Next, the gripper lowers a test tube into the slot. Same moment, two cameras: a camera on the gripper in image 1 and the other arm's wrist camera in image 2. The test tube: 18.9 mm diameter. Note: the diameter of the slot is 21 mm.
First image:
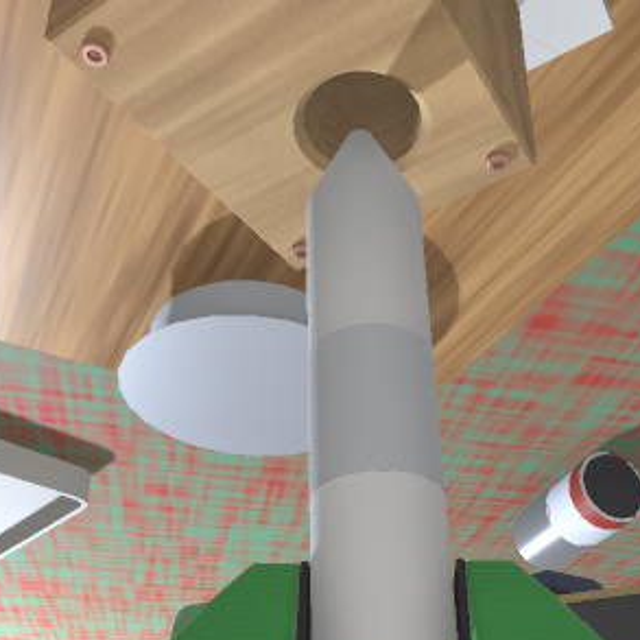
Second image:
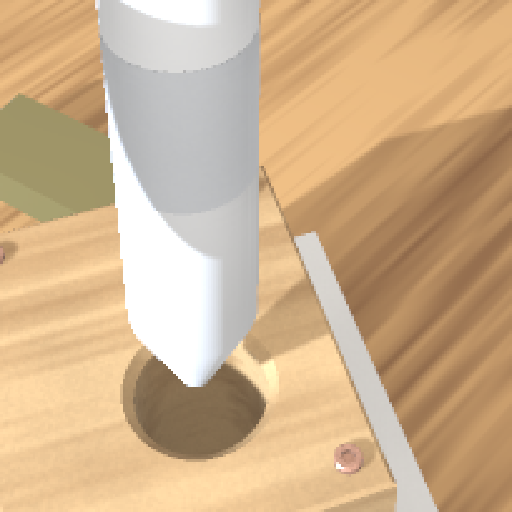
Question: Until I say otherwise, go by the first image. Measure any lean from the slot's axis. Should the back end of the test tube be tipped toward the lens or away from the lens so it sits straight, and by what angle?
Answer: Away from the lens, 2°
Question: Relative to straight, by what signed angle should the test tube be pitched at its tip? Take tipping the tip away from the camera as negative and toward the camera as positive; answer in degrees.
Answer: +2°
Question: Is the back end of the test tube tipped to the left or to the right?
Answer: right
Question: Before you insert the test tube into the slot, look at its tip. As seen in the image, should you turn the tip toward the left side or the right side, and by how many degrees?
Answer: The right side, 2 degrees
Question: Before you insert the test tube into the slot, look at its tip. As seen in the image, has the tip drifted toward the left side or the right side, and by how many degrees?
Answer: The left side, 2 degrees
